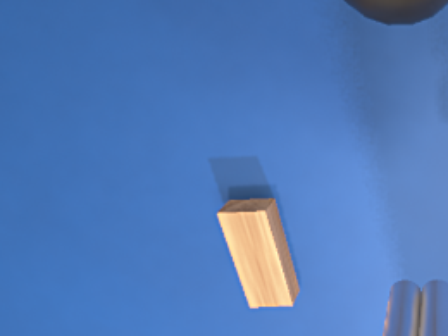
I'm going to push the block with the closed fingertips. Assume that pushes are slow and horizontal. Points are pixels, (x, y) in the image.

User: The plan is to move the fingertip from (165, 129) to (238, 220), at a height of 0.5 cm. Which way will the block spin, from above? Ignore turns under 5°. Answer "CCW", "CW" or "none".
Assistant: none
